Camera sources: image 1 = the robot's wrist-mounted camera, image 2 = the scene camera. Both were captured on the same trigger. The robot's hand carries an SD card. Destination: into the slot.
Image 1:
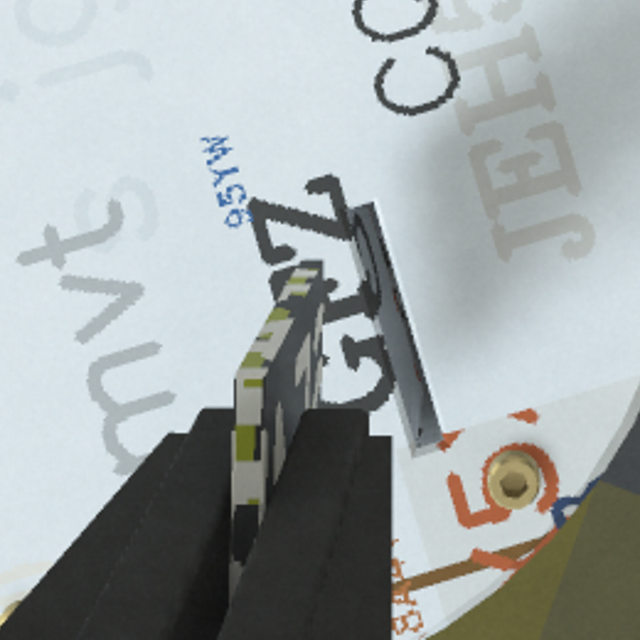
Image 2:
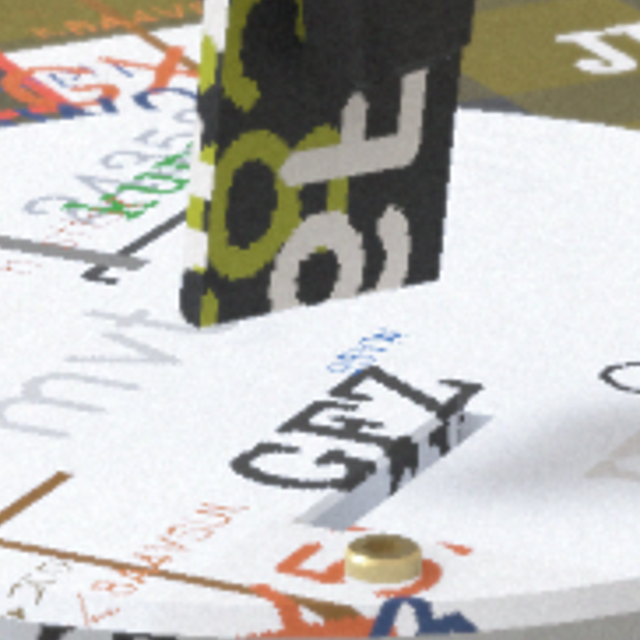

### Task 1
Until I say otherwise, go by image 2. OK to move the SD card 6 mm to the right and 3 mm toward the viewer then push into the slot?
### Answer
No. Swing the SD card's back end 5 deg to the left and 5 deg toward the viewer, pivoting on its leading end. Turn it 17 deg anticlockwise, as seen from its back end. Then make that move, and guide it straight in.
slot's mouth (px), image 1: (394, 327)
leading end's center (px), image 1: (310, 395)
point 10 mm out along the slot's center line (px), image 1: (385, 373)
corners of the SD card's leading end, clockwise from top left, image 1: (301, 258), (324, 258), (319, 537), (295, 537)
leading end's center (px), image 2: (310, 301)
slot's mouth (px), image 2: (401, 463)
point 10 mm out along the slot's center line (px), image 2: (402, 325)
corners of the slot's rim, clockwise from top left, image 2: (301, 520), (459, 402), (497, 409), (339, 527)
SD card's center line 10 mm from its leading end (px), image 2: (323, 159)
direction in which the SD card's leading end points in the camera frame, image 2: [-0.08, 0.94, 0.33]
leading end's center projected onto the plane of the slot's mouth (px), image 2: (310, 445)
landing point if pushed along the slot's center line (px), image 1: (325, 345)
